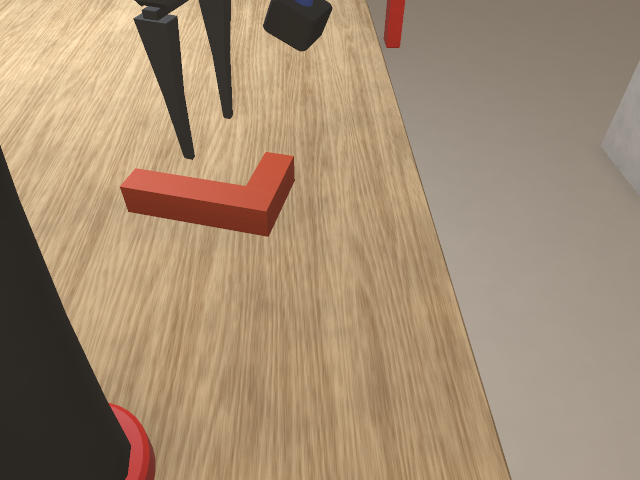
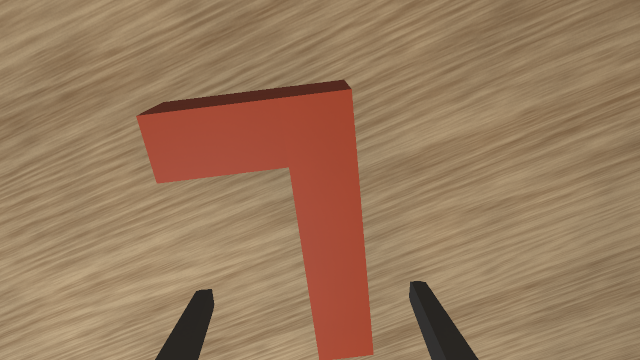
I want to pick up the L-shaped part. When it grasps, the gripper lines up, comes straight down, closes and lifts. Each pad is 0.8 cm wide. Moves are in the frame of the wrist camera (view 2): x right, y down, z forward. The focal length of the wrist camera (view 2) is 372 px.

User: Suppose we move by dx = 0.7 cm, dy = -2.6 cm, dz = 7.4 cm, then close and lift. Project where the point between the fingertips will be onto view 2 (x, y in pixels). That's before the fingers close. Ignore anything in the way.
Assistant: (327, 201)

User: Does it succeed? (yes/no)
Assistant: yes

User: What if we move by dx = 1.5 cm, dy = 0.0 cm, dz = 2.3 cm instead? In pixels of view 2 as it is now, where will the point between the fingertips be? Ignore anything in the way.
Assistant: (352, 274)

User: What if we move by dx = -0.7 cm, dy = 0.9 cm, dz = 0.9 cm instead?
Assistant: (293, 310)
